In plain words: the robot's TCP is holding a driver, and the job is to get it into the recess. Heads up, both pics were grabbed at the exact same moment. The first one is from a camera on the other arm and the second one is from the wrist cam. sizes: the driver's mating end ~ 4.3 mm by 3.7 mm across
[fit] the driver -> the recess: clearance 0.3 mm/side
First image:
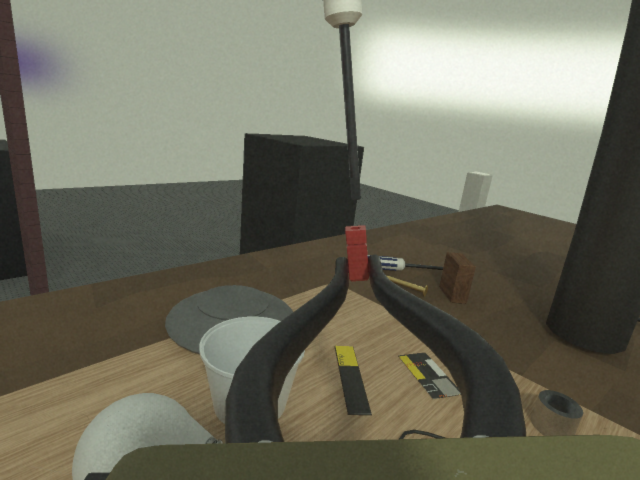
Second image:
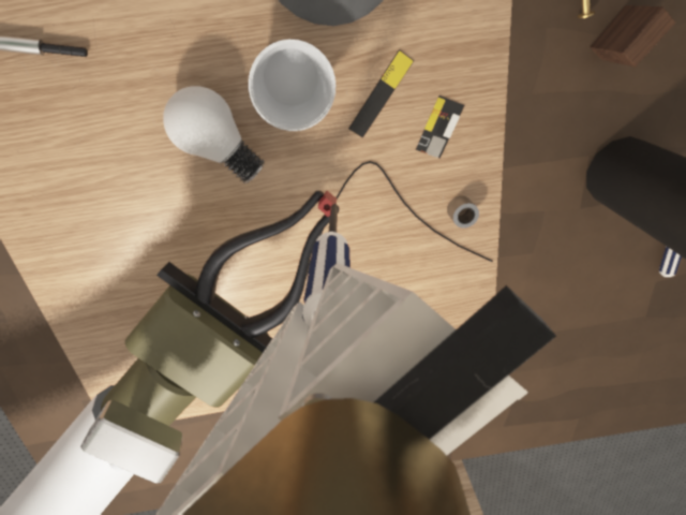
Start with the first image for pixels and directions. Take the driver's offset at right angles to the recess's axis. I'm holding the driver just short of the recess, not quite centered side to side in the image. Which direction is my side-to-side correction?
Leftward.
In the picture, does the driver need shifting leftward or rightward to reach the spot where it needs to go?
It needs shifting leftward.
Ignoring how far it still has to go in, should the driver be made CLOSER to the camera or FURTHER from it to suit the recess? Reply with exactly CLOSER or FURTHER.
CLOSER
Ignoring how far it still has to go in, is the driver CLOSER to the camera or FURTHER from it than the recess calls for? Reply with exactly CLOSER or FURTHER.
FURTHER
